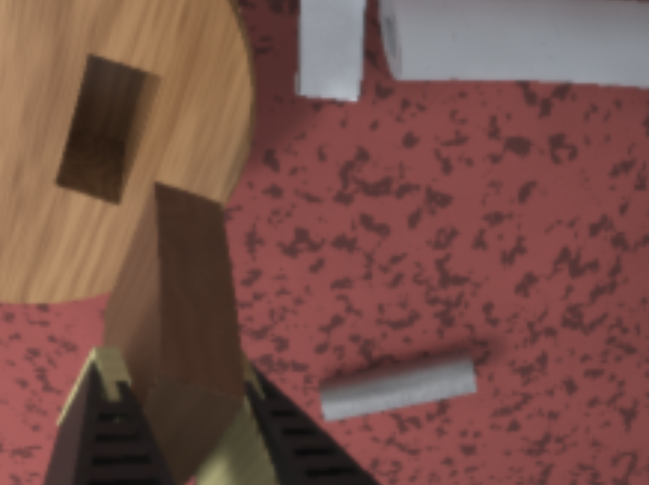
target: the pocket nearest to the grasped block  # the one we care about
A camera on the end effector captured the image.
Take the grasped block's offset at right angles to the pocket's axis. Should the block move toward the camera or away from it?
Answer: toward

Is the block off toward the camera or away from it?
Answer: away

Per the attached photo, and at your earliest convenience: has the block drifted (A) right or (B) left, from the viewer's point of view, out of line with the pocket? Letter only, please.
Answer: A

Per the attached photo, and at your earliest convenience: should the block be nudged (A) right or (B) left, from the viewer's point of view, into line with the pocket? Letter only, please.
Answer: B

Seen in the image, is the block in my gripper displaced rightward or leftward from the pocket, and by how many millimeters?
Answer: Rightward, 14.2 mm

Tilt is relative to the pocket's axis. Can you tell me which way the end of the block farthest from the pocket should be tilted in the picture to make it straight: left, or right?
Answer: Left

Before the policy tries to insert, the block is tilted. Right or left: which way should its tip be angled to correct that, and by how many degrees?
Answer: Right, 3 degrees

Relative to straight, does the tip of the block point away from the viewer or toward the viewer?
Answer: away

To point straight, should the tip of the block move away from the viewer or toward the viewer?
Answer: toward

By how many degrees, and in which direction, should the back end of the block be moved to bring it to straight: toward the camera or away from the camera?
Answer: 2°, away from the camera
